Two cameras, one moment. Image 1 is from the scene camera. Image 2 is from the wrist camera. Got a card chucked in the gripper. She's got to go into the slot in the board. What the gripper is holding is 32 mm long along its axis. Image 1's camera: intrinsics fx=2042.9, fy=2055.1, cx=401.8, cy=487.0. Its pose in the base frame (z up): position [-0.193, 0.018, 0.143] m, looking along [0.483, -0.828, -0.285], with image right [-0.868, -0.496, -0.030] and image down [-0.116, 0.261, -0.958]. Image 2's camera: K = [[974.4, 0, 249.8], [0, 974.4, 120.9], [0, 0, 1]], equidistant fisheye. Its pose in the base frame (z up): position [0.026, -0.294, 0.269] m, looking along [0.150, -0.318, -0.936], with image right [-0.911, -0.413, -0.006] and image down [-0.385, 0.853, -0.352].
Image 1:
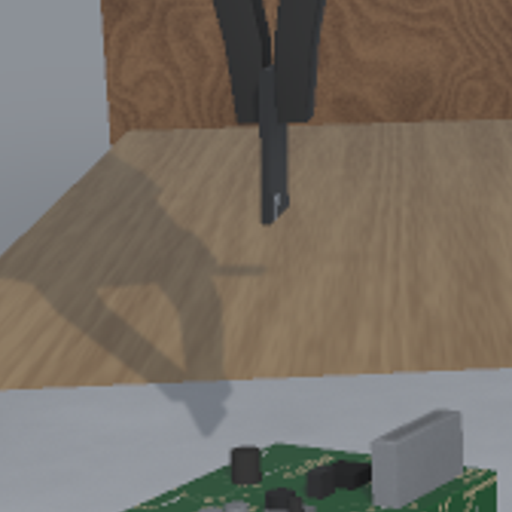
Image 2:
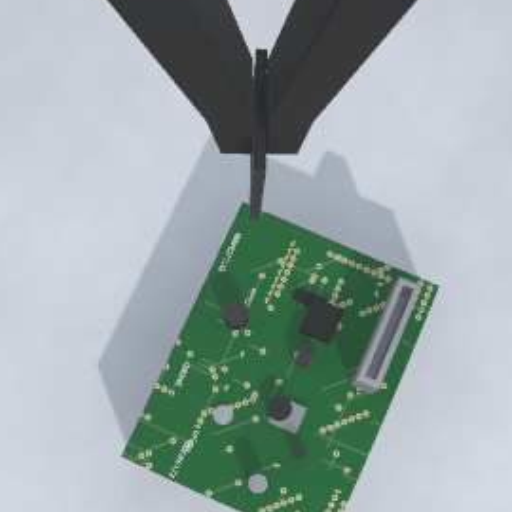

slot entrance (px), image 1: (417, 425)
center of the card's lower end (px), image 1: (275, 216)
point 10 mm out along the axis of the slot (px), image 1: (416, 377)
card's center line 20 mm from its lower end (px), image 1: (274, 123)
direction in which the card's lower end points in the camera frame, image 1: [0.00, 0.96, 0.28]
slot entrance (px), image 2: (389, 332)
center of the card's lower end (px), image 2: (255, 164)
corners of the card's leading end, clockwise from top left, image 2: (250, 111), (260, 111), (259, 219), (249, 218)
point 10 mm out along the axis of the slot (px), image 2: (395, 326)
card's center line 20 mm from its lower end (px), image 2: (258, 131)
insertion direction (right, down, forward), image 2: [0.01, 0.35, 0.94]
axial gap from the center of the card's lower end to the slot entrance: 38.9 mm
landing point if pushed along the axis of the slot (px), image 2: (255, 212)
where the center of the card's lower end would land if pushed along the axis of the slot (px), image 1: (283, 390)
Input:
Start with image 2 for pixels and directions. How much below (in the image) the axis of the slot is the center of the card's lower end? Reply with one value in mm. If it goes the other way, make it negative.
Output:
-30.5
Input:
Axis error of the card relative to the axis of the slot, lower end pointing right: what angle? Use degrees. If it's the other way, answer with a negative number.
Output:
-1.9
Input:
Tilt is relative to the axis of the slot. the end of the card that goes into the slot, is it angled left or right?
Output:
left
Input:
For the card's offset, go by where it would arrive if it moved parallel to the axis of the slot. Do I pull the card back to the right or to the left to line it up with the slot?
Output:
right
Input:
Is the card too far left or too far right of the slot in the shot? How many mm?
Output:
Left, 32.7 mm
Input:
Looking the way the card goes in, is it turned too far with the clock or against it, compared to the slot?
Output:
Against it
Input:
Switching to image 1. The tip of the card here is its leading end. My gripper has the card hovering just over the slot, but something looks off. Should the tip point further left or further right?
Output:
Further right.
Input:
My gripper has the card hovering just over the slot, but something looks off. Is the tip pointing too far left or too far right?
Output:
Too far left.
